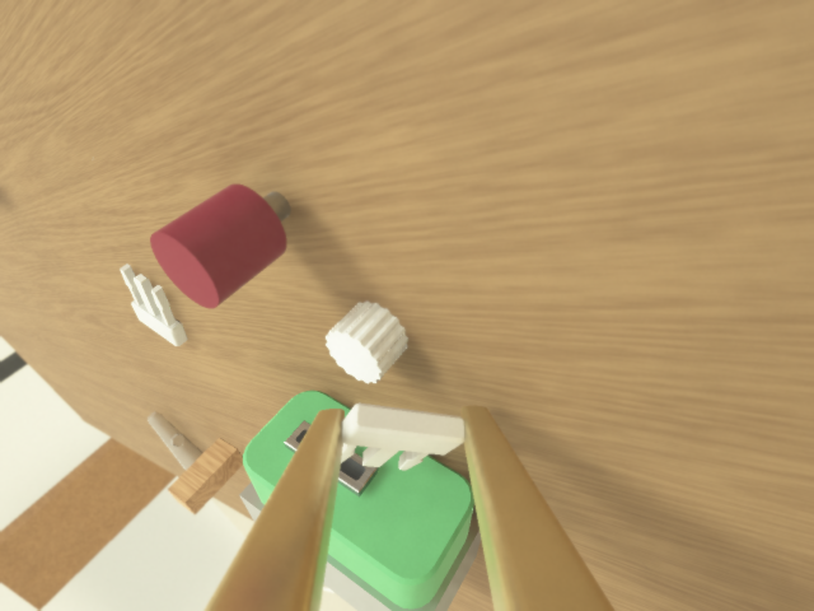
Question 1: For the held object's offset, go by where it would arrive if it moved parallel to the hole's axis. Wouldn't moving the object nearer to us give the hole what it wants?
No
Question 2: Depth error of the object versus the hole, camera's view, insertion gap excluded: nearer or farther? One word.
nearer
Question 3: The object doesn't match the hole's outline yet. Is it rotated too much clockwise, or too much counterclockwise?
It's rotated too much counterclockwise.
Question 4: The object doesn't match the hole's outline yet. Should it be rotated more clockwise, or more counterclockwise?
It should be rotated more clockwise.
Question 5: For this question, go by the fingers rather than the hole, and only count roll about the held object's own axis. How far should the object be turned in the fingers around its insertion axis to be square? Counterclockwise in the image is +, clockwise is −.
2°
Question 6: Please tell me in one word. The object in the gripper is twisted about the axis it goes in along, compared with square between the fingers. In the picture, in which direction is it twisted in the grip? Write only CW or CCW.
CW
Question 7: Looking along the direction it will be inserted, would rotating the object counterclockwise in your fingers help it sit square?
Yes
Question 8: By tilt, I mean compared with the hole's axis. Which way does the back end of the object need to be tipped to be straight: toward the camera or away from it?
The back end needs to be tipped away from the camera.
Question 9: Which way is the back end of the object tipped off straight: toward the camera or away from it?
The back end is tipped toward the camera.
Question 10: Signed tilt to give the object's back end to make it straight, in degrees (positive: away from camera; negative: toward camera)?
+17°
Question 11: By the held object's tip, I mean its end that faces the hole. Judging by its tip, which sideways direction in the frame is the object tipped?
Left
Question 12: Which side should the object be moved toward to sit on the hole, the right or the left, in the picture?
left
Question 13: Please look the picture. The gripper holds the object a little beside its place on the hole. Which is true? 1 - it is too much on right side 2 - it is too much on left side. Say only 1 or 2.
1
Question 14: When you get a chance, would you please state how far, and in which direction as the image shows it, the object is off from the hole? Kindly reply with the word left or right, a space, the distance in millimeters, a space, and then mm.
right 13.2 mm
